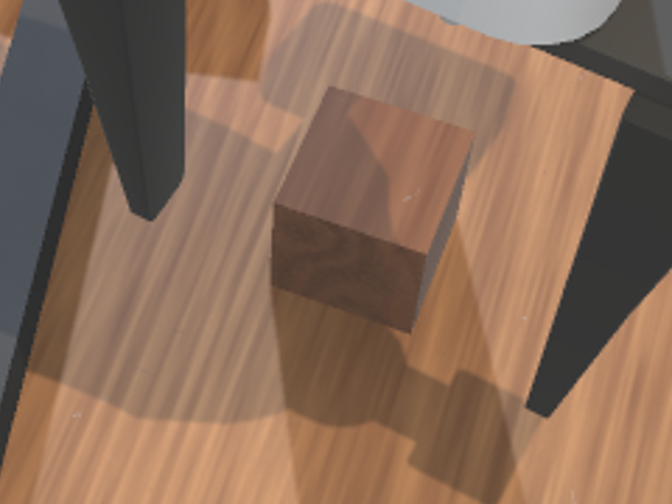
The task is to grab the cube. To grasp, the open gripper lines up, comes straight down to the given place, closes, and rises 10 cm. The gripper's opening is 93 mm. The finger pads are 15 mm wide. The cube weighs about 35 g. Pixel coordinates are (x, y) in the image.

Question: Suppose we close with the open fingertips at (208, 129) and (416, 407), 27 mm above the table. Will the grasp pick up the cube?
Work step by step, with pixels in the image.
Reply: Way in: clear.
The fingers overlap it by 12 mm from their tips.
They meet a corner or a slope.
That's too steep for friction to hold.
Answer: No.
